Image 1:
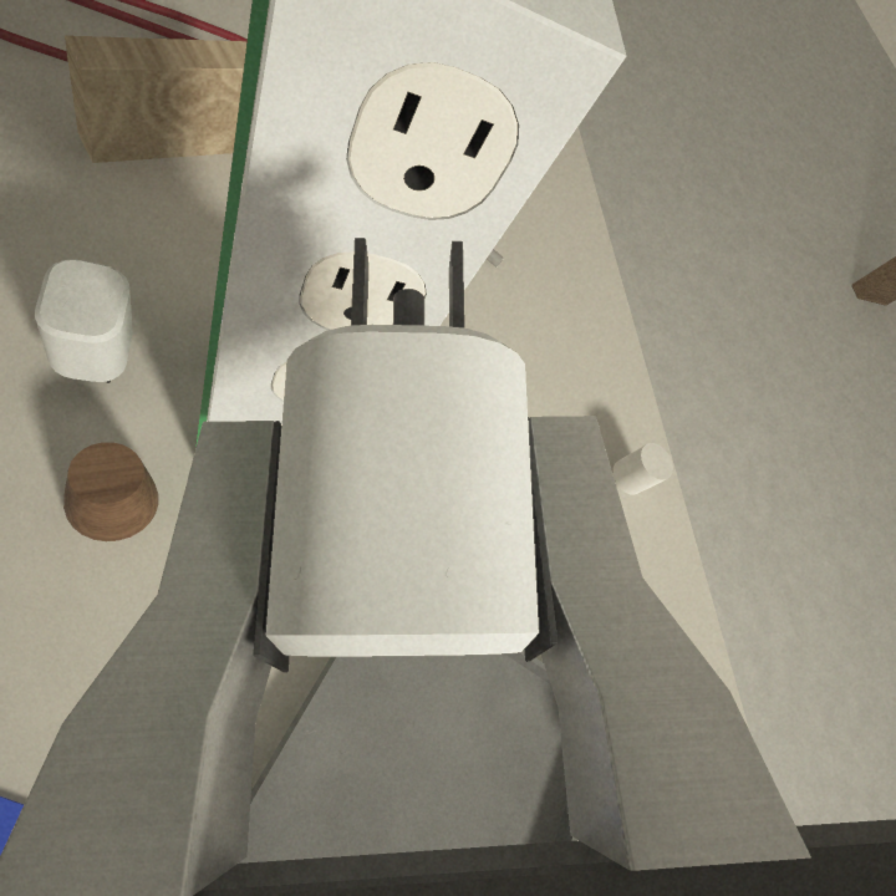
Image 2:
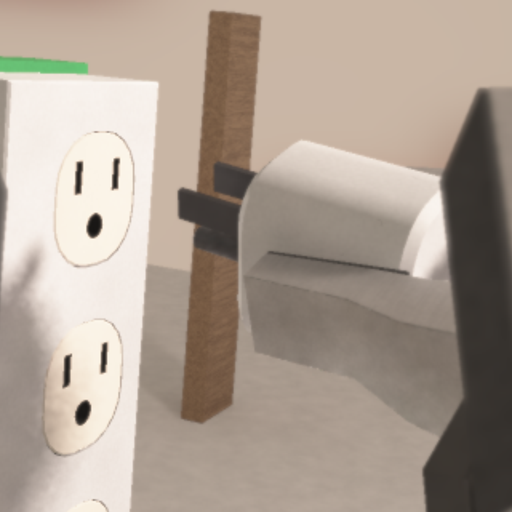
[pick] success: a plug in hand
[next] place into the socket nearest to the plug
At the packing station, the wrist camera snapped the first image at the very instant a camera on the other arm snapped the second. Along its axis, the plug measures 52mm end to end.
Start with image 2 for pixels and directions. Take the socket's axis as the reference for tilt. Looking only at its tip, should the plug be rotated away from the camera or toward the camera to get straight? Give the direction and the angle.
Away from the camera, 3°

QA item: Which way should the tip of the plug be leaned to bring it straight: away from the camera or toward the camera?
The tip should be leaned 3° away from the camera.

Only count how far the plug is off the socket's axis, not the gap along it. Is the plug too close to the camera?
Yes.

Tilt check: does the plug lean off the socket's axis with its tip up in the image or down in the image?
Up

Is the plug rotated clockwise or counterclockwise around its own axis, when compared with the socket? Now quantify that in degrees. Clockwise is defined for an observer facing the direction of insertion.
Counterclockwise, 20°

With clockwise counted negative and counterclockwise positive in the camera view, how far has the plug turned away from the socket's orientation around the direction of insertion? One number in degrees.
+20°
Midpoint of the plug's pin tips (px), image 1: (409, 273)
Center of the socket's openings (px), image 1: (431, 152)
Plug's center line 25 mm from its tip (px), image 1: (407, 438)
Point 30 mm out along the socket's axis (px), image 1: (437, 293)
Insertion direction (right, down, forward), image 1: [-0.04, -0.91, 0.41]
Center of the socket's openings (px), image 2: (96, 199)
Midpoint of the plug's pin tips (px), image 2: (197, 211)
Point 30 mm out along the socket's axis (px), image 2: (212, 218)
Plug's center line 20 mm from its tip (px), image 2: (284, 238)
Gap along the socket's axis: 29.5 mm
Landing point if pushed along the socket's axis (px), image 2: (81, 191)
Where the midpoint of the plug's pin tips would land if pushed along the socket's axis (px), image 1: (406, 131)

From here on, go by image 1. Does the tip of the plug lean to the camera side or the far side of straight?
It leans to the camera side, by 7°.

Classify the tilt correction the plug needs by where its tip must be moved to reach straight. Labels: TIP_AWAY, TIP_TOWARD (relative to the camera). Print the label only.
TIP_AWAY

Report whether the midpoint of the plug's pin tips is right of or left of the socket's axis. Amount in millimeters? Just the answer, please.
Left, 4.1 mm

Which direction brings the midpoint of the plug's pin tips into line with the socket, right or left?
Right
